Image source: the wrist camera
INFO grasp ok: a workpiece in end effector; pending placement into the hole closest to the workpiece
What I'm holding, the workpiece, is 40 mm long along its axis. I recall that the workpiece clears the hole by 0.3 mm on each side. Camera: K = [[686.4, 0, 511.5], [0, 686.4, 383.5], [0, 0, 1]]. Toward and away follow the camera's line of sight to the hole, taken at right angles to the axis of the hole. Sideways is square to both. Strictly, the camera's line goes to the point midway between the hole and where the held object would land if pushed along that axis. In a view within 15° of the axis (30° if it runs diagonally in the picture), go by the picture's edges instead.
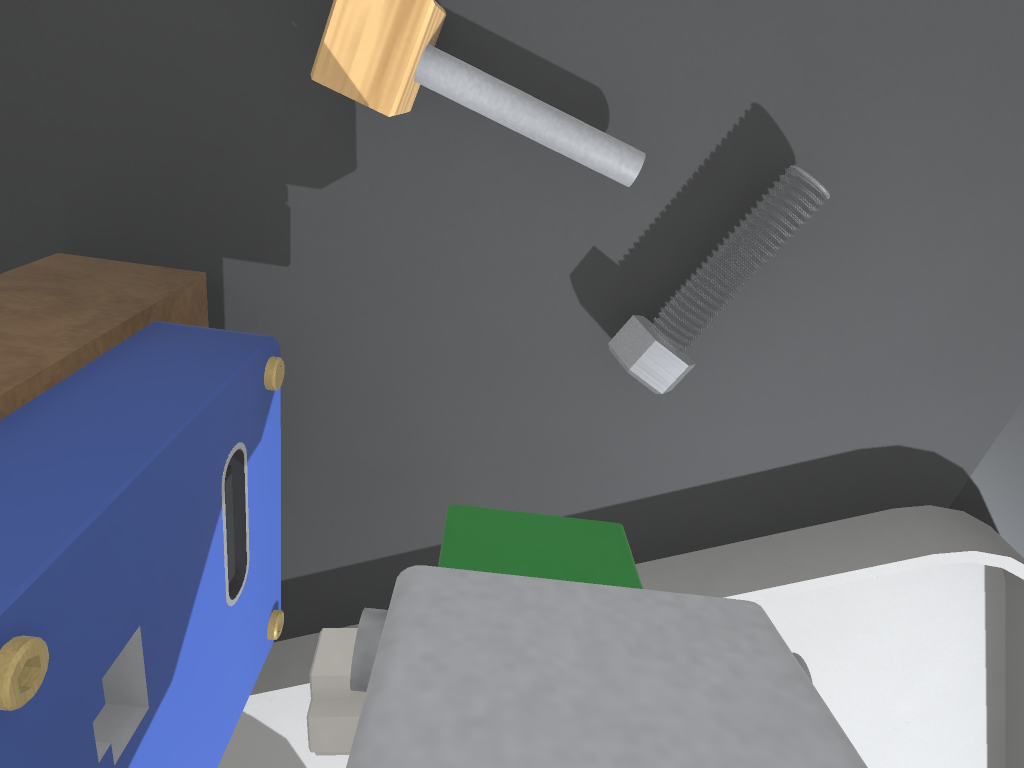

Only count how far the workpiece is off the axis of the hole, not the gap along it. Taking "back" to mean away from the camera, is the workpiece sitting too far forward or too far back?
too far back
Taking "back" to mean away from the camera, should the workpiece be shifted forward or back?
forward
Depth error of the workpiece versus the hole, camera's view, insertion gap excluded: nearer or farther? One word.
farther
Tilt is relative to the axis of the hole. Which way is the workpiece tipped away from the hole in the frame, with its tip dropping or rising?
dropping
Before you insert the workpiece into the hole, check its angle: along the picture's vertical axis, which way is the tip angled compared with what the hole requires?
Down
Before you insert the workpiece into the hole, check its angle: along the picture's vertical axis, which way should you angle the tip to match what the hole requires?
Up
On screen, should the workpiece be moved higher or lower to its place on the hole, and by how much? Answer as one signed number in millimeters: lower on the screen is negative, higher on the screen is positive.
-2.3 mm
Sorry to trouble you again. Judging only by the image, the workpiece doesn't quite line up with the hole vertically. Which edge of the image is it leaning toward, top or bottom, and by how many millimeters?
Top, 2.3 mm
